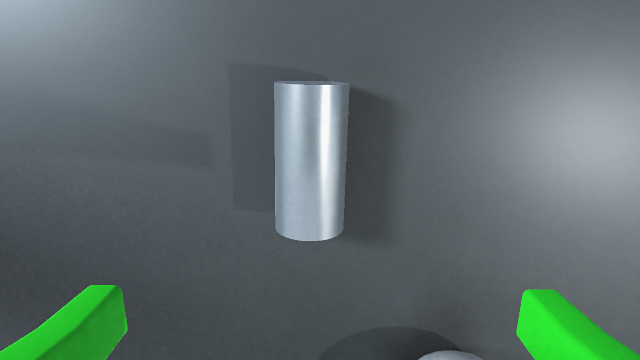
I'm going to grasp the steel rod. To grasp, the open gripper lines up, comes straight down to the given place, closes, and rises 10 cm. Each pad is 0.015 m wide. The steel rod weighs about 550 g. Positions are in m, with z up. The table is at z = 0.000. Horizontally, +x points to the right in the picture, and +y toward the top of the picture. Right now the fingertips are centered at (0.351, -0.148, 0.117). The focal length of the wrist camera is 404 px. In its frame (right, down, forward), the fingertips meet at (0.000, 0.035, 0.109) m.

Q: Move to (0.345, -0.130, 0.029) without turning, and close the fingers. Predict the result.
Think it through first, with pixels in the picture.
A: Open fingertips: (195, 164) and (422, 166)
Their height above the table: 0.029 m
Way in: clear.
The fingers overlap it by 0.006 m from their tips.
They meet a corner or a slope.
That's too steep for friction to hold.
Answer: It slips out of the fingers as they lift.
